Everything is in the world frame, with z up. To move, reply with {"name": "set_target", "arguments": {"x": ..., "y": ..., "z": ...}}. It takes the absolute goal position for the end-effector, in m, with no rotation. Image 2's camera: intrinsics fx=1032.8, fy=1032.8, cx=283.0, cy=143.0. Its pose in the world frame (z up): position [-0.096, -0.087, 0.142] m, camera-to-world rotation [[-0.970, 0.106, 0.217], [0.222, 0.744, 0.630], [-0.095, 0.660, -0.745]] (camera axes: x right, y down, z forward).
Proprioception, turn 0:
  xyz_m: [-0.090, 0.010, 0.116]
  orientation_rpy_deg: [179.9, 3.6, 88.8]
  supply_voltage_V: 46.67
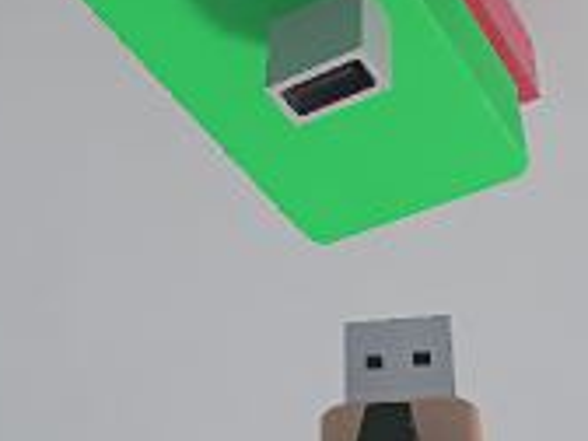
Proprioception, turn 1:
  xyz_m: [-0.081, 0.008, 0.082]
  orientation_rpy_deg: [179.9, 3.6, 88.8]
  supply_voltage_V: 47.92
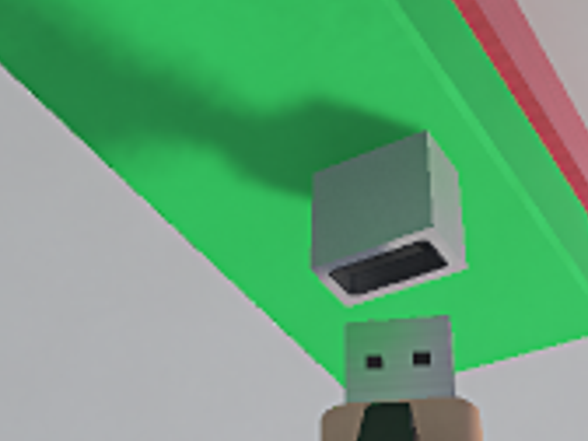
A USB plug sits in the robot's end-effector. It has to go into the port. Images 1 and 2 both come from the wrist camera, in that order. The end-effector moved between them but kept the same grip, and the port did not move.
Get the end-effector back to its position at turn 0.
{"name": "set_target", "arguments": {"x": -0.090, "y": 0.010, "z": 0.116}}
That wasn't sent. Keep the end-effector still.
{"name": "set_target", "arguments": {"x": -0.081, "y": 0.008, "z": 0.082}}
